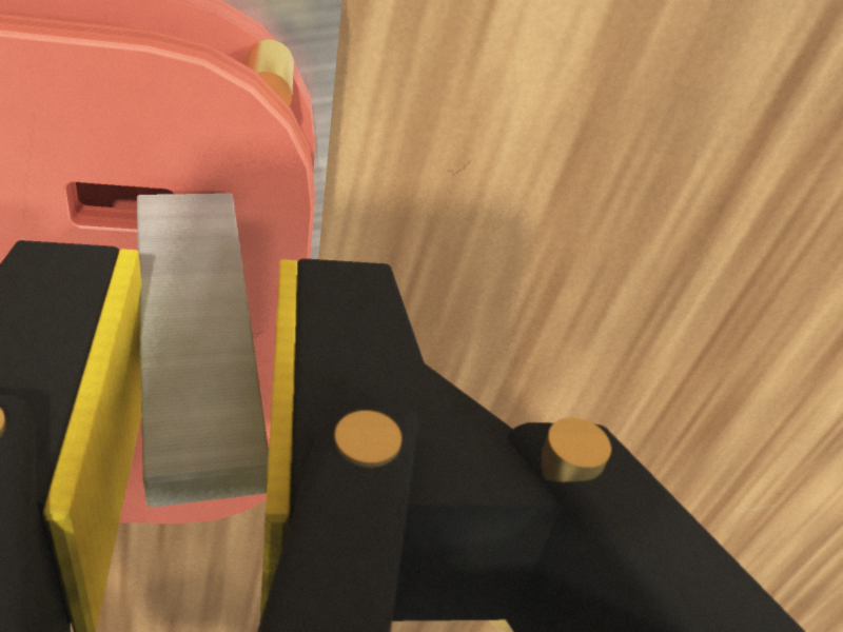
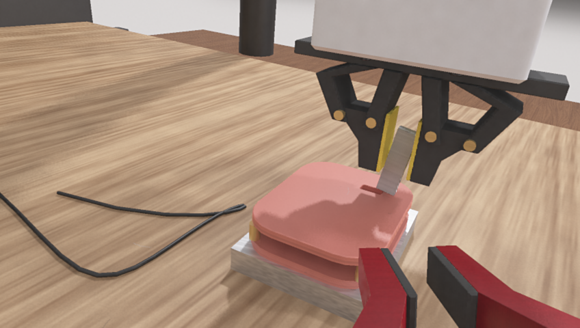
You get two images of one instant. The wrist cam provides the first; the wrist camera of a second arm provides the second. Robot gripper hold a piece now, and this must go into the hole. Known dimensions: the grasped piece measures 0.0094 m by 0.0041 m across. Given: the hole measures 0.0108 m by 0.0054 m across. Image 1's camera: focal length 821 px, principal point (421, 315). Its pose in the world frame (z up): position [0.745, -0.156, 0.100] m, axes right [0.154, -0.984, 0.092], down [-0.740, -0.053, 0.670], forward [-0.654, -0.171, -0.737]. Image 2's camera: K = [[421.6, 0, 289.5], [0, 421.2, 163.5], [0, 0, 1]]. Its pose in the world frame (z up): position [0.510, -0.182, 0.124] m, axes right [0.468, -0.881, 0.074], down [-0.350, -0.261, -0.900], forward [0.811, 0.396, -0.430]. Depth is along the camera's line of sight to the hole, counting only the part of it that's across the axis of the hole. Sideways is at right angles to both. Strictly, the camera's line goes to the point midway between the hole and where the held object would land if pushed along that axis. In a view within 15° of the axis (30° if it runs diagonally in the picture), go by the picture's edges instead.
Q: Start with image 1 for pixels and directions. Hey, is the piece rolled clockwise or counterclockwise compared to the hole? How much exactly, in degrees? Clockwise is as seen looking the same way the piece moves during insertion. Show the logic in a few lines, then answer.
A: Across its tip, its midline runs from (138, 208) to (232, 206)
Matched to the hole, that would run from (138, 208) to (232, 206)
So it's rolled about 0°
So: 0 degrees
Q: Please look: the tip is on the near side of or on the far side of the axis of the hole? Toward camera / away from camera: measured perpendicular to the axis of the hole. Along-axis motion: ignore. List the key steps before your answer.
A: Image 1: tip at (185, 207), hole at (122, 208)
Image 2: tip at (385, 190), hole at (371, 189)
Let g be the gap along the axis, d the offset away from image 1's camera, and s the offset to the right in image 1
s ≈ 6.0 mm
In image 1 it looks -2.1 mm out along the axis: 0.6 g + 0.8 d - 0.04 s = -2.1
In image 2 it looks 0.8 mm out along the axis: 0.89 g - 0.41 d - 0.22 s = 0.8
Solving: g = 1.0 mm, d = -3.1 mm
So: near side
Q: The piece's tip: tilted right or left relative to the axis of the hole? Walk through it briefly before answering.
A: Tip at (185, 207)
30 mm back along its center line: (205, 446)
If it were straight, that would be at (139, 430)
The difference has a component of 69.4 px right
At about 13.13 px/mm, that's 69.4 / 13.13 = 5.3 mm
Its back end leans asin(5.3 / 30) = 10° that way, so its tip points left
So: left
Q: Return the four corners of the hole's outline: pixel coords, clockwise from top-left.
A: (64, 182), (174, 190), (176, 233), (71, 226)
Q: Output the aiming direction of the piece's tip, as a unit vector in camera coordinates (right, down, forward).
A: [-0.24, -0.73, 0.65]
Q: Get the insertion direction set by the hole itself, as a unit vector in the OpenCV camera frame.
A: [-0.09, -0.67, 0.74]
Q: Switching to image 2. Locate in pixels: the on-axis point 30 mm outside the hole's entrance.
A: (381, 132)
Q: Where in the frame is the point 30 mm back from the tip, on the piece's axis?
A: (406, 137)
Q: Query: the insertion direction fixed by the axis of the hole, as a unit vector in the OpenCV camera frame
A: [-0.07, 0.90, 0.43]
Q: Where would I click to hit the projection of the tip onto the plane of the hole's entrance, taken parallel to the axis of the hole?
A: (385, 192)
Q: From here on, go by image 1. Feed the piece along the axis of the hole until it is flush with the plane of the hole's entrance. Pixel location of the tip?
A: (187, 202)
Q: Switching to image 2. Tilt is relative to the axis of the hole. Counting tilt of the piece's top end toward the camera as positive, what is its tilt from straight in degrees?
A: 6°
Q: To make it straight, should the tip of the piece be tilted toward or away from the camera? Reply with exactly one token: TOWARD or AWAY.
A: TOWARD
